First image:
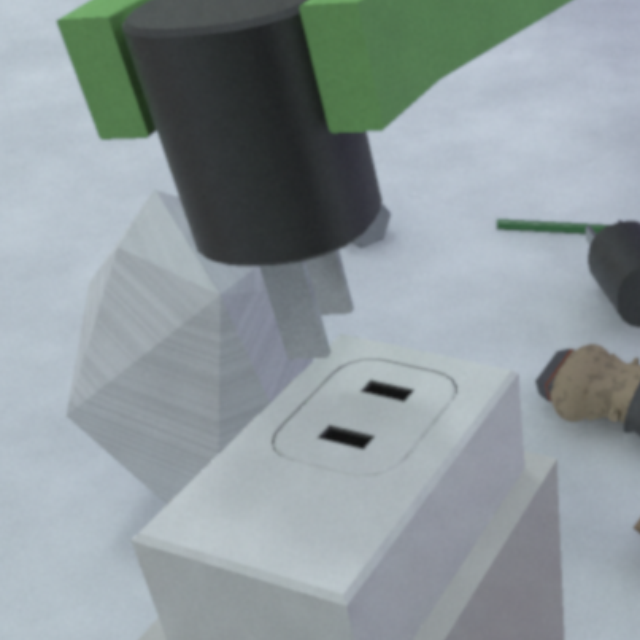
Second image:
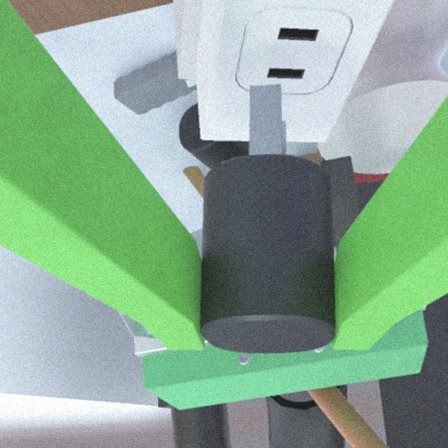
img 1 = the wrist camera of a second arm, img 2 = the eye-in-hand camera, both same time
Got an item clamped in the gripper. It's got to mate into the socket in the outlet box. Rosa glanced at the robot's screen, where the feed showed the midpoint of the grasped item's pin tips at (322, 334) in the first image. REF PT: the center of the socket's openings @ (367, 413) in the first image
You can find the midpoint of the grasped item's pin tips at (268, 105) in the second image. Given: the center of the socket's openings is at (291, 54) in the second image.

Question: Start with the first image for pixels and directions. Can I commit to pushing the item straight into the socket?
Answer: No. Tilt the item's back end 4° right and 3° closer to the camera, pivoting on its leading end. Twist it 16° clockwise, as seen from its back end. Shift the item 4.6 mm right and 4.5 mm closer to the camera. Then slide it straight in.

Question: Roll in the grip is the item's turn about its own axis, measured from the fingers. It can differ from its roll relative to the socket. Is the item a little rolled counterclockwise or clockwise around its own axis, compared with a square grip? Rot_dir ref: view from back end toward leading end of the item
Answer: counterclockwise
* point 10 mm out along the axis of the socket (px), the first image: (358, 361)
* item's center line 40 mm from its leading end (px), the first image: (251, 81)
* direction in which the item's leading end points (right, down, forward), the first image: [0.10, 0.83, 0.55]
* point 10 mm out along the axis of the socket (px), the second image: (296, 95)
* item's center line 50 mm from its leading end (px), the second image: (268, 334)
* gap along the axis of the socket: 13.0 mm
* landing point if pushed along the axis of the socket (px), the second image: (263, 51)
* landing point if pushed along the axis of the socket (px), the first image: (335, 401)
